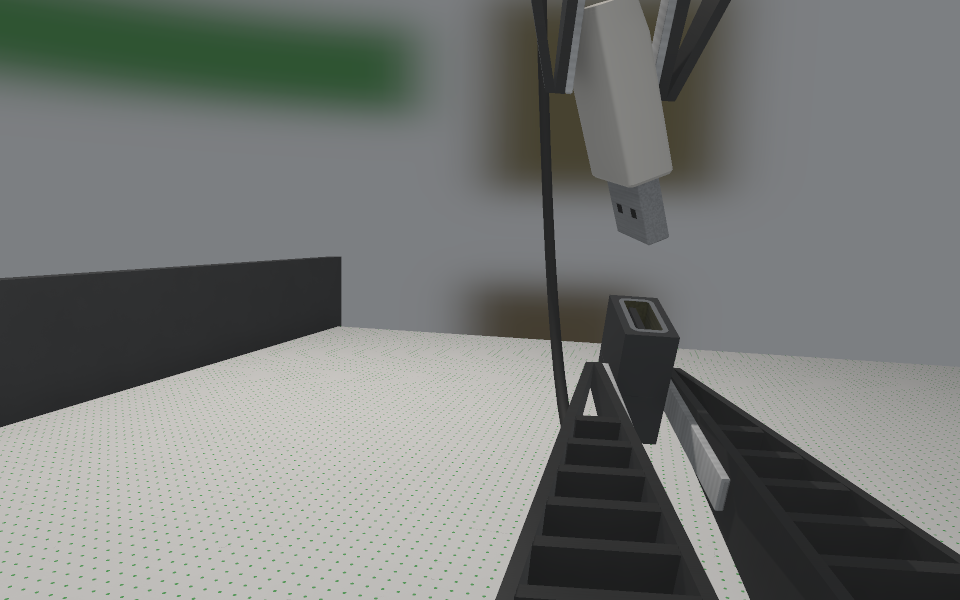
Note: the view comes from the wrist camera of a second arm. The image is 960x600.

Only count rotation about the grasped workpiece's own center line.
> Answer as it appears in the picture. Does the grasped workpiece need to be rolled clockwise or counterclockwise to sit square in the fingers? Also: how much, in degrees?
Clockwise, 17.9°
